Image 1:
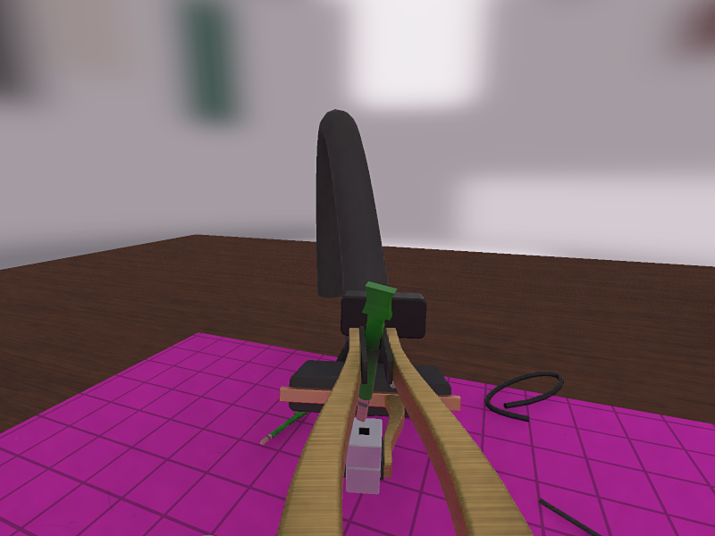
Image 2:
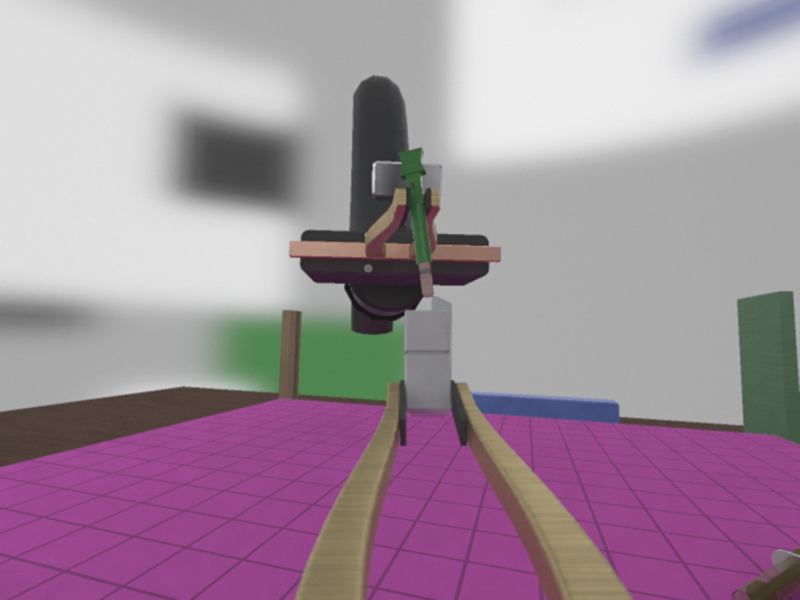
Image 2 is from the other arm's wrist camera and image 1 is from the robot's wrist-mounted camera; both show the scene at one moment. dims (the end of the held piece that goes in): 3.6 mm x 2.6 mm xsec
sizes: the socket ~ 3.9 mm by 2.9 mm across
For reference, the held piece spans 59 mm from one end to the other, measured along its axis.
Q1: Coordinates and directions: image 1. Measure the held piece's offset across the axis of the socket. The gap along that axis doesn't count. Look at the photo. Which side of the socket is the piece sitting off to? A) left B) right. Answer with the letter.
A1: A
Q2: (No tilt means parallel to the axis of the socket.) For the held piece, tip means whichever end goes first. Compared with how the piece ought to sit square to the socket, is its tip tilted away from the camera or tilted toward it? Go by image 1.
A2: Toward it
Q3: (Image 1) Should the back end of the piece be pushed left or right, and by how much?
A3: Left, 6°
